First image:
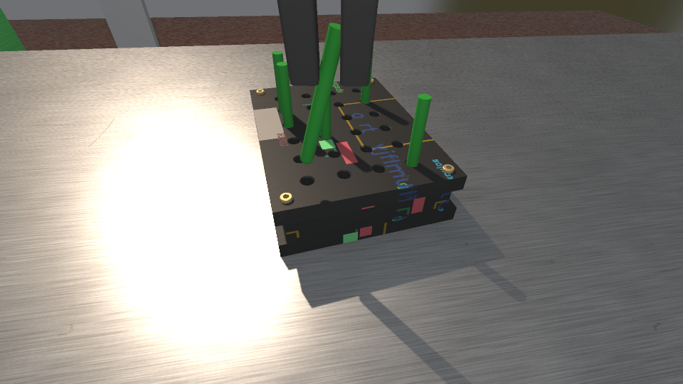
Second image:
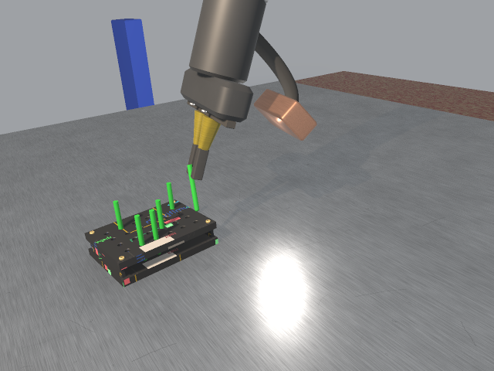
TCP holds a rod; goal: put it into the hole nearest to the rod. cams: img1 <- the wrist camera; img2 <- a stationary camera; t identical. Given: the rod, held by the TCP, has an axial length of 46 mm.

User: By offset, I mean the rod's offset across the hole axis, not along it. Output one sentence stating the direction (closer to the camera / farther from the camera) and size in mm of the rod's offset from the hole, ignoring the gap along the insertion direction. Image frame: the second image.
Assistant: The rod is 0.9 mm farther from the camera.
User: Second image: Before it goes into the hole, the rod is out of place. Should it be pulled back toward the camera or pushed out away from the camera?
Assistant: Pulled back
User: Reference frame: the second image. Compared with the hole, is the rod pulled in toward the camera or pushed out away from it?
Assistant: Pushed out
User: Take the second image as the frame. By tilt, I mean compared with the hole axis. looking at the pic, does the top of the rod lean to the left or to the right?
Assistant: left
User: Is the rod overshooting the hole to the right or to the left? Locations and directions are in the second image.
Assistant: right
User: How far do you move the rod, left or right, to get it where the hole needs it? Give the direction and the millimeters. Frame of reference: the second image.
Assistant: 2.8 mm left
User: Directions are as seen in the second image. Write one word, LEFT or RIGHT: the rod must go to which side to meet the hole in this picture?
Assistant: LEFT
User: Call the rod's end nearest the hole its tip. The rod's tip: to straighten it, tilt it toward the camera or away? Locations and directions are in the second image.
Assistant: Away, by 14°.
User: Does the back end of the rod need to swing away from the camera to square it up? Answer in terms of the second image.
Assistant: No
